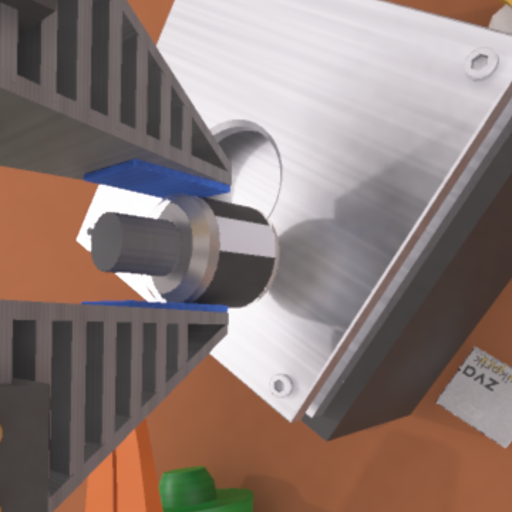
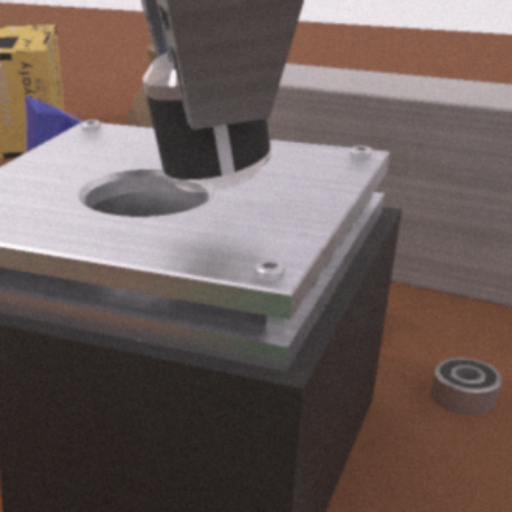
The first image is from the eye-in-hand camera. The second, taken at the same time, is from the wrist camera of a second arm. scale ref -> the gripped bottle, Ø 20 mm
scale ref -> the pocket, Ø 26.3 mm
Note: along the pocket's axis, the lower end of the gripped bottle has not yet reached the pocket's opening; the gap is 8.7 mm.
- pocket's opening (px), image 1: (225, 184)
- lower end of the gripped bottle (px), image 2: (219, 173)
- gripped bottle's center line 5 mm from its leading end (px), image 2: (214, 147)
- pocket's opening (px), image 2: (146, 191)
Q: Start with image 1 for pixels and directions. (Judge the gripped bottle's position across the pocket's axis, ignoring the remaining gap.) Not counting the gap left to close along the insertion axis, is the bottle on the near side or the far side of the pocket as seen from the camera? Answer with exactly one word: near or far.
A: near
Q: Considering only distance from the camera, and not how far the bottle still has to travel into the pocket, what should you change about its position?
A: Move it farther from the camera
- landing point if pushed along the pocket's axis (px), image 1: (269, 262)
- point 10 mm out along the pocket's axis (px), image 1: (198, 175)
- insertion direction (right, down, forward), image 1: [0.67, 0.01, 0.74]
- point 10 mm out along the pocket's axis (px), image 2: (144, 142)
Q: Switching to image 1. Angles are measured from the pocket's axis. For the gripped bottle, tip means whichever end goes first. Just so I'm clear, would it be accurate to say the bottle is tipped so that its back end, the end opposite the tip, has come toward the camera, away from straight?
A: No
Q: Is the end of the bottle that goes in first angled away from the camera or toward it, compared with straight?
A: toward
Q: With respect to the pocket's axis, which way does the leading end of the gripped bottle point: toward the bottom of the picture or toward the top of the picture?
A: up
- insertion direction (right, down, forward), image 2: [0.03, 0.81, 0.58]
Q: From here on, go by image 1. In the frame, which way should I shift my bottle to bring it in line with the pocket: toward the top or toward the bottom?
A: top
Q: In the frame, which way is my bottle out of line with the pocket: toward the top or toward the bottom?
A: bottom
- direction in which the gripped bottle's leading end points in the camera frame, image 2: [0.22, 0.78, 0.59]
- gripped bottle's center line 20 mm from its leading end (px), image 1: (169, 249)
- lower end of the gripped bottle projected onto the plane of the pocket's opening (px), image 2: (218, 218)
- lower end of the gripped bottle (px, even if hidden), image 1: (247, 258)
